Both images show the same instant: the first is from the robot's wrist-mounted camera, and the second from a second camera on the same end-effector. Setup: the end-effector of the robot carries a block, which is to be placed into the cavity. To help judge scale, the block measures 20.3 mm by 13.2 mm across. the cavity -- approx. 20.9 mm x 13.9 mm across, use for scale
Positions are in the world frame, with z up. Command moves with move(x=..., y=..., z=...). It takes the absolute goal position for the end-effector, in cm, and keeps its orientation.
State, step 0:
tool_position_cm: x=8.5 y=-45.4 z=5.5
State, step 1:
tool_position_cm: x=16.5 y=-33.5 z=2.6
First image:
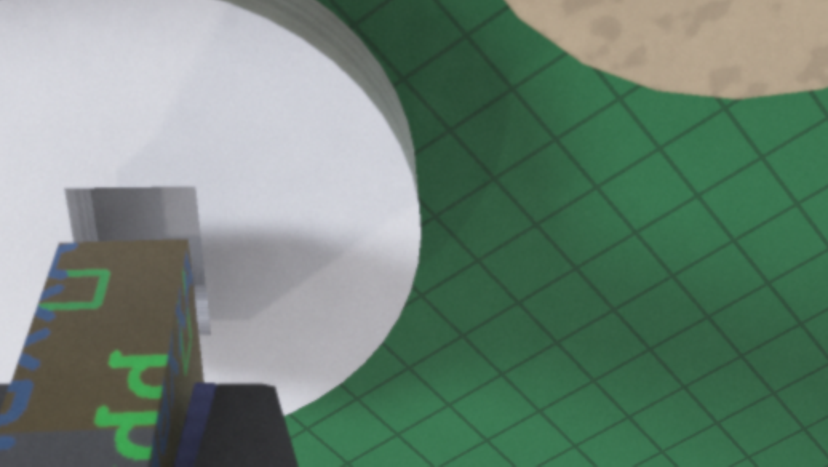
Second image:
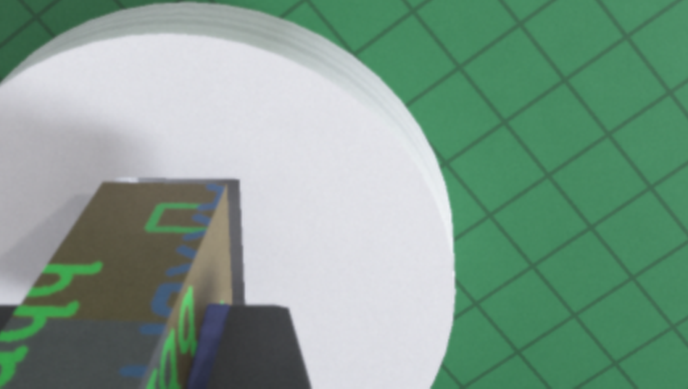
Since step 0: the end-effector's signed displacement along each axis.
x=8.0 y=11.9 z=-2.9
